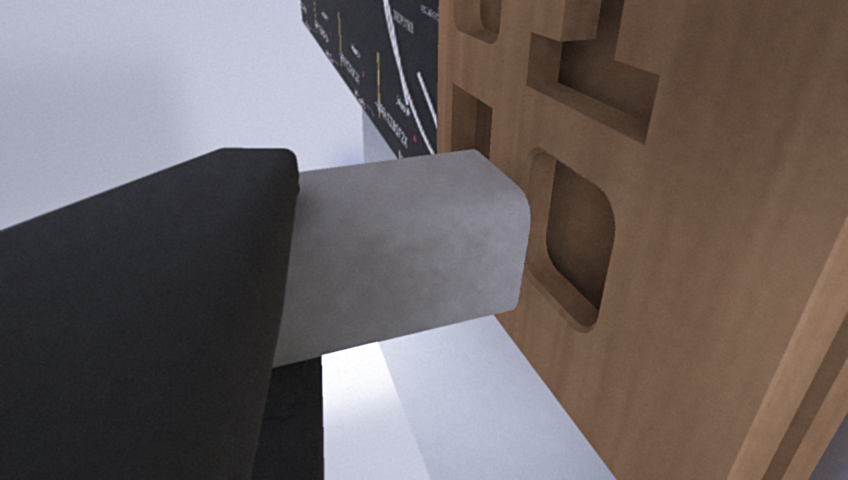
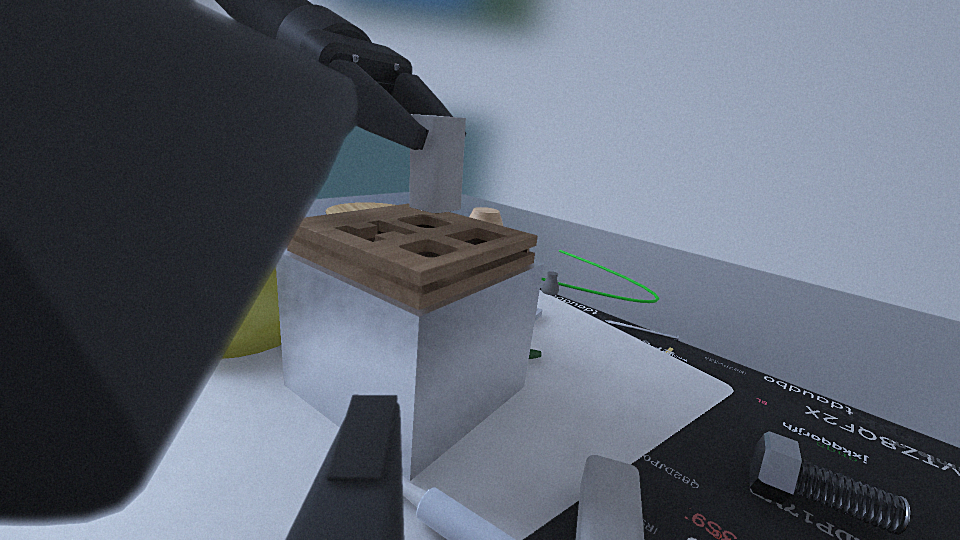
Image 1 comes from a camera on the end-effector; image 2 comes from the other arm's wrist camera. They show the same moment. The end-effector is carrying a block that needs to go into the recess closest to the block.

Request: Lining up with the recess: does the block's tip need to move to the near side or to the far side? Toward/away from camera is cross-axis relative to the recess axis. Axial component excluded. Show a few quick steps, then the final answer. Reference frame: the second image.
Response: The second image: tip at (435, 207), recess at (425, 220)
The first image: tip at (491, 228), recess at (557, 238)
Let g be the gap along the axis, d the offset away from the second image's camera, and s the offset to the right in the second image
s ≈ 5.6 mm
In the second image it looks 8.9 mm out along the axis: 0.97 g + 0.24 d = 8.9
In the first image it looks -4.6 mm across the axis (down is positive): 0.99 d + 0.12 s = -4.6
Solving: g = 10.5 mm, d = -5.3 mm
Final answer: far side

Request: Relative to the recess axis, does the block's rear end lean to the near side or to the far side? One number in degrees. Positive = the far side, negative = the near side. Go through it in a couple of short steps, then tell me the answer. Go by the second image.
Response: If it were straight, the block would be seen about 78° from end-on
It's seen about 78° from end-on
Its rear end leans 78 - 78 = 0°
Final answer: 0

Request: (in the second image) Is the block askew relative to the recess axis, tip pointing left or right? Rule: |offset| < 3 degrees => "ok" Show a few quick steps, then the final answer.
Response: Tip at (435, 207)
50 mm back along its center line: (438, 126)
If it were straight, that would be at (440, 127)
The difference has a component of 2.4 px left
At about 1.64 px/mm, that's 2.4 / 1.64 = 1.5 mm
Its rear end leans asin(1.5 / 50) = 2° that way, so its tip points right
Final answer: ok
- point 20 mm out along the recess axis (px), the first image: (462, 257)
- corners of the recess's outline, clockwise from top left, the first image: (528, 143), (617, 204), (588, 341), (515, 262)
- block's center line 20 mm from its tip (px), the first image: (396, 245)
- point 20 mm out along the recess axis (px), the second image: (427, 191)
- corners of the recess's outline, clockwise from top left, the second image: (395, 219), (425, 214), (455, 222), (426, 228)
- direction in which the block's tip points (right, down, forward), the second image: [-0.07, 0.94, 0.35]
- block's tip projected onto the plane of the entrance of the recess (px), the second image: (434, 223)
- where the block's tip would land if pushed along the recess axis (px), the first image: (537, 219)
